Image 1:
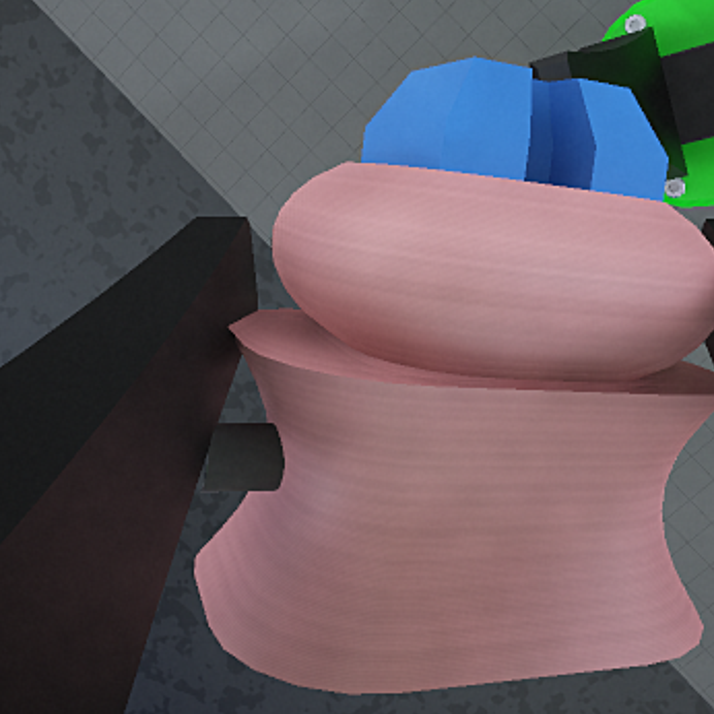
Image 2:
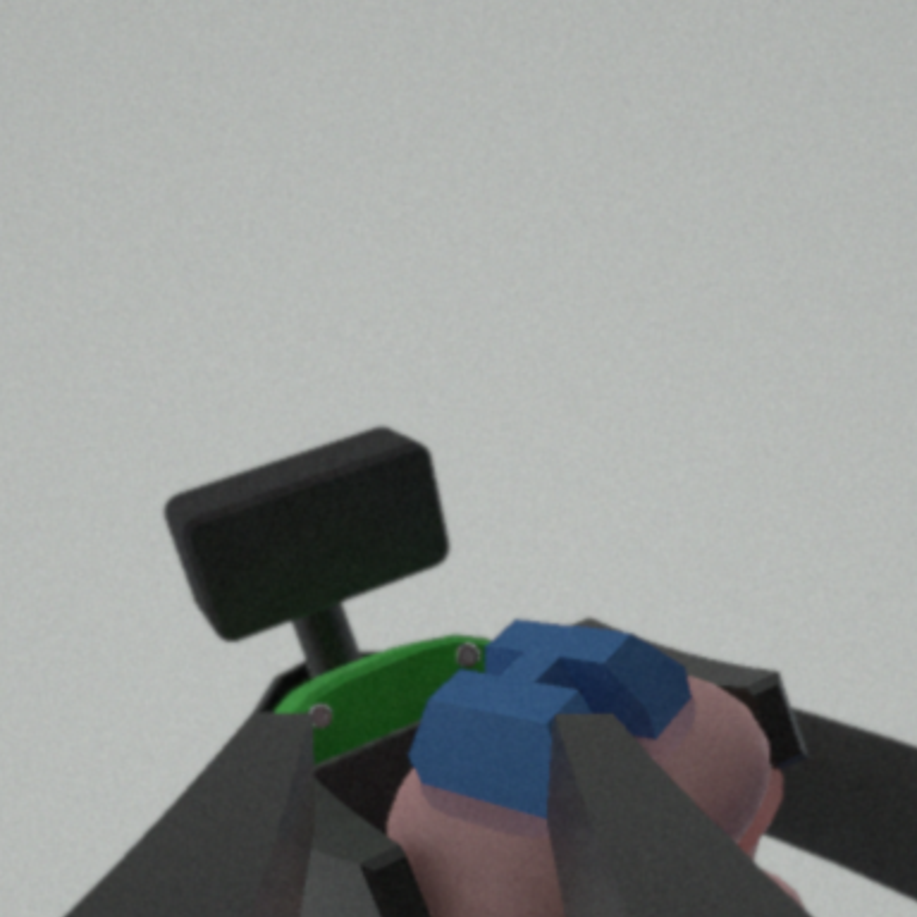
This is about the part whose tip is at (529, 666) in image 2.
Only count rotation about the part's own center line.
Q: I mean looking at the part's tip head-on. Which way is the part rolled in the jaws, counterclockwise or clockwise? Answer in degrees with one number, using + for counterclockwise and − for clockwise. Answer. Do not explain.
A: 24

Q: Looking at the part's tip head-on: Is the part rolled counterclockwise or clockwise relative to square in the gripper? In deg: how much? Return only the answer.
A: Counterclockwise, 24°

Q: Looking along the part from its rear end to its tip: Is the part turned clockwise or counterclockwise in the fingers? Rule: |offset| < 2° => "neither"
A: Clockwise

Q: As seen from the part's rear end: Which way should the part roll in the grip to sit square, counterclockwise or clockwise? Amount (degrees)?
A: Counterclockwise, 24°
